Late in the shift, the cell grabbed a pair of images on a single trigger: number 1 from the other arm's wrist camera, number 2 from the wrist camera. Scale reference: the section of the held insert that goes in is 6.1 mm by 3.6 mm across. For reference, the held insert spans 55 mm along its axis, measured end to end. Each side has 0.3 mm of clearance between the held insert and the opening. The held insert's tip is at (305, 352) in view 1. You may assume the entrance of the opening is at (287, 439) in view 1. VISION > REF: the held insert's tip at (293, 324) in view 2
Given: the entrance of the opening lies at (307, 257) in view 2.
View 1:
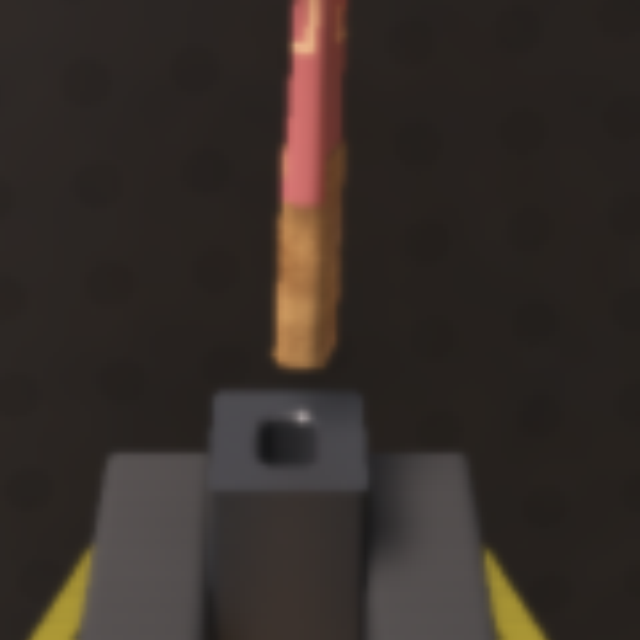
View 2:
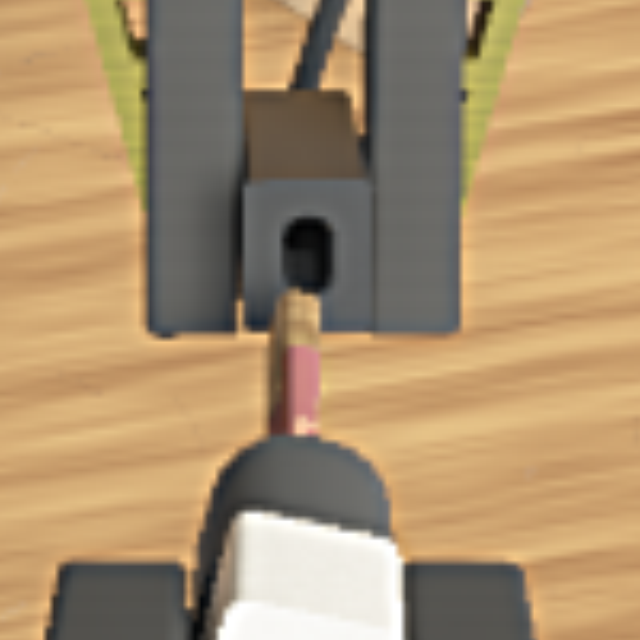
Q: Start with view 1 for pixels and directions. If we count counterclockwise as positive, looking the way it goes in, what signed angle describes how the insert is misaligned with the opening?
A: -13°

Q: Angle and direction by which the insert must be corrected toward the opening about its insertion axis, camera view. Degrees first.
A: 13° counterclockwise
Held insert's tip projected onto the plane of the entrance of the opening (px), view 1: (305, 409)
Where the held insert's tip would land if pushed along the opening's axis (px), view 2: (291, 306)
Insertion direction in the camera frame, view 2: [-0.06, -0.18, 0.98]

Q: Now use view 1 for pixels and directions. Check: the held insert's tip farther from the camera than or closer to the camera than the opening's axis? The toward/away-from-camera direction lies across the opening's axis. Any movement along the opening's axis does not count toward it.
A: Farther

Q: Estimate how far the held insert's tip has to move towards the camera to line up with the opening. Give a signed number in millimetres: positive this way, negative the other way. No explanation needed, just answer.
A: +4.2

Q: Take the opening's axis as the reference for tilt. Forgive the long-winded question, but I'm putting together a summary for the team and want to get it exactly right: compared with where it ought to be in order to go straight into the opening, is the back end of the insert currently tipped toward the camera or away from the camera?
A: Away

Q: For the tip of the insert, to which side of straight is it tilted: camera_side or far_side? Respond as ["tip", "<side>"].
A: ["tip", "camera_side"]

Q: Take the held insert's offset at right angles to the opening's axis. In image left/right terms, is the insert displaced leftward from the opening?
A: No

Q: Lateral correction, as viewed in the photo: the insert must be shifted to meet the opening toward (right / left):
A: Left
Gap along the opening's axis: 4.5 mm
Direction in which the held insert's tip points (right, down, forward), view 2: [-0.02, -0.27, 0.96]
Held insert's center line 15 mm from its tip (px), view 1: (314, 151)
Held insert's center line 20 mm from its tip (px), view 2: (292, 442)
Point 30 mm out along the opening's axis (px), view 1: (287, 34)
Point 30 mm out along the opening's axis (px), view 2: (324, 391)
